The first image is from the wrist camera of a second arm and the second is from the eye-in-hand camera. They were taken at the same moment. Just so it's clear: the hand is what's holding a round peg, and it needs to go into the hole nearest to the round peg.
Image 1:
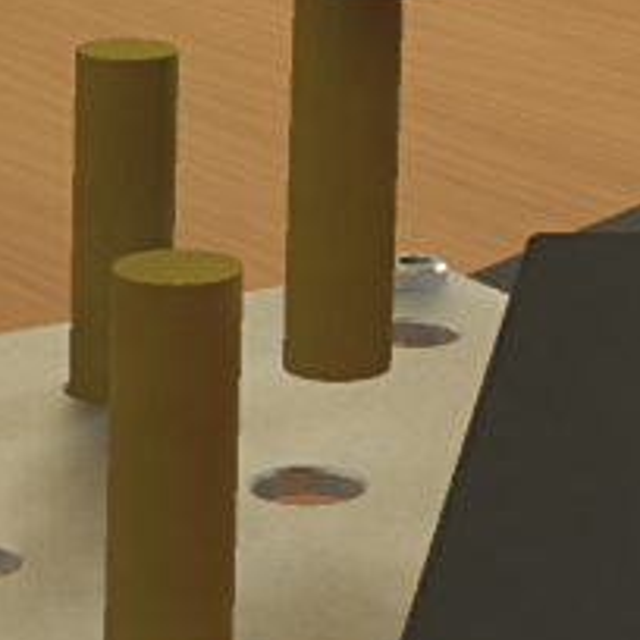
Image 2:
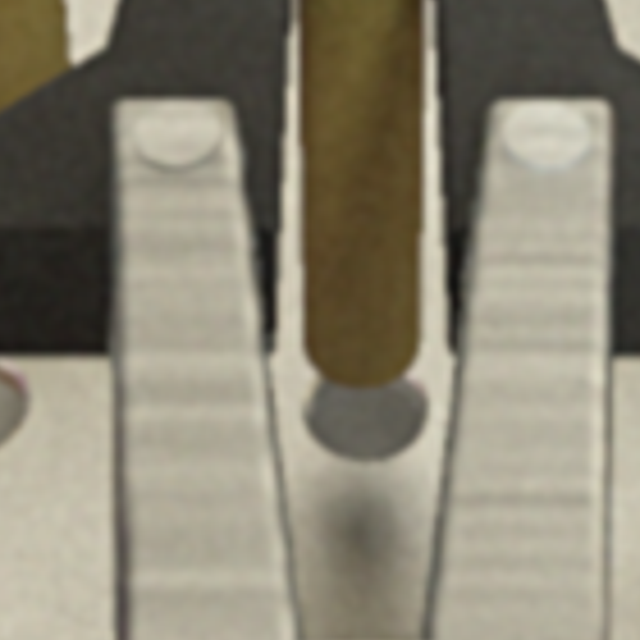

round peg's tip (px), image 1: [336, 365]
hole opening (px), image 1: [307, 485]
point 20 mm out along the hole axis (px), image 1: [315, 254]
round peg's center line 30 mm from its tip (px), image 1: [348, 15]
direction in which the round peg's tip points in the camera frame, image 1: [-0.06, 0.99, 0.14]
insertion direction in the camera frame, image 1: [-0.06, 0.99, 0.14]
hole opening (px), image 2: [365, 407]
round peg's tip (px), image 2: [361, 340]
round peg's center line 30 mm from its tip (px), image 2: [361, 28]
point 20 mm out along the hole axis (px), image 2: [366, 219]
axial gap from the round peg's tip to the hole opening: 0.0101 m
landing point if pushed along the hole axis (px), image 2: [361, 432]
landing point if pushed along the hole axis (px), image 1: [333, 481]
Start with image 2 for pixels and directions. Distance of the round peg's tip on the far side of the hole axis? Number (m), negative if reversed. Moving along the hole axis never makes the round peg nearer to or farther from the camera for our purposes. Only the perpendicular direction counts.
-0.0023
